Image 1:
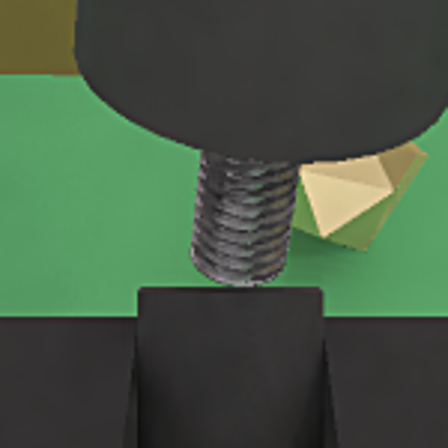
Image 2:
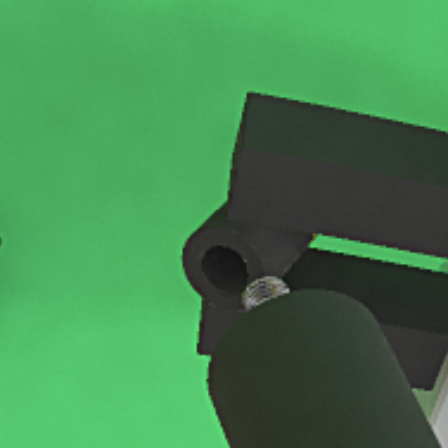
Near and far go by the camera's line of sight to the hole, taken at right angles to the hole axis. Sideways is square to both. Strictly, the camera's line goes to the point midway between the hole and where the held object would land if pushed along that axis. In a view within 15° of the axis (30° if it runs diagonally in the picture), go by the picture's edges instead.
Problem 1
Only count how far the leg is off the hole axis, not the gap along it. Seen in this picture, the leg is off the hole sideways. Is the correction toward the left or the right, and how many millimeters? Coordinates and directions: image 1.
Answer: Toward the left, 1 mm

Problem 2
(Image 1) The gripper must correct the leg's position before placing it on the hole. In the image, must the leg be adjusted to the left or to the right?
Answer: To the left

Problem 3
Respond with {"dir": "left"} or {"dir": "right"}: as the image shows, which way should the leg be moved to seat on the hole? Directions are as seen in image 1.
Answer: {"dir": "left"}

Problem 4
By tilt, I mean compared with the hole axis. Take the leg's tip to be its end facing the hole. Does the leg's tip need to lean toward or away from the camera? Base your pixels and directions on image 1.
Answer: It needs to lean toward the camera.

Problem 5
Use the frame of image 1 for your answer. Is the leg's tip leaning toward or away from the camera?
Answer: It's leaning away from the camera.

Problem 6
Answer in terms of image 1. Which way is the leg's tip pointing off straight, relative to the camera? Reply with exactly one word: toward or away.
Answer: away

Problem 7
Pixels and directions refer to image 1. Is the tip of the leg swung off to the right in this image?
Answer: No.

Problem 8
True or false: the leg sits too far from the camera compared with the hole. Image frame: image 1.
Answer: False
